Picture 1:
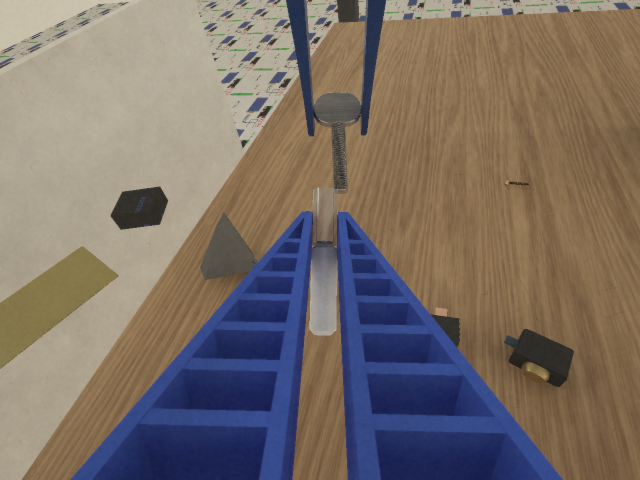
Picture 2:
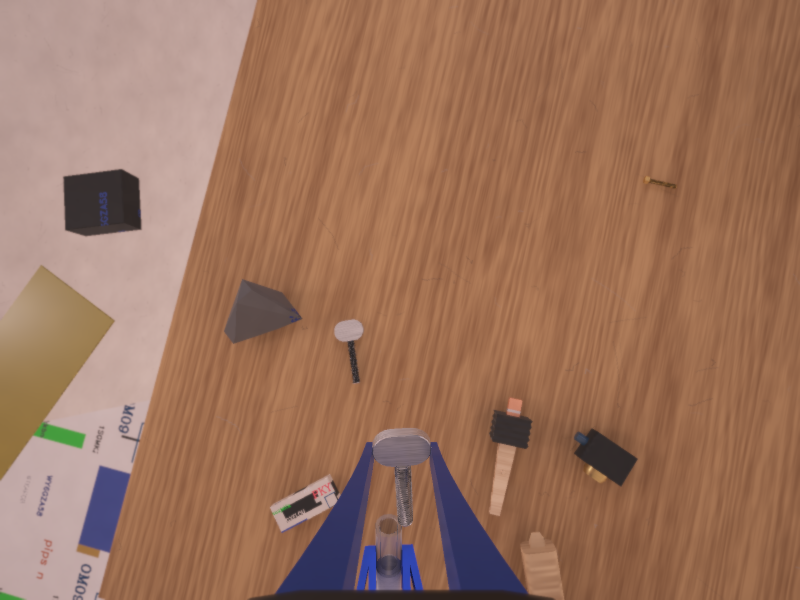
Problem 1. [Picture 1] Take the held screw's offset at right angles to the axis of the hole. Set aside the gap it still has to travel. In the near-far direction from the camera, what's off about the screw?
It's too far from the camera.
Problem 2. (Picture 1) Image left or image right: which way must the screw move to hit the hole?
Image left
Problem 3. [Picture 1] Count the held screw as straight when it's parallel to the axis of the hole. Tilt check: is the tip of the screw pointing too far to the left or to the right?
right
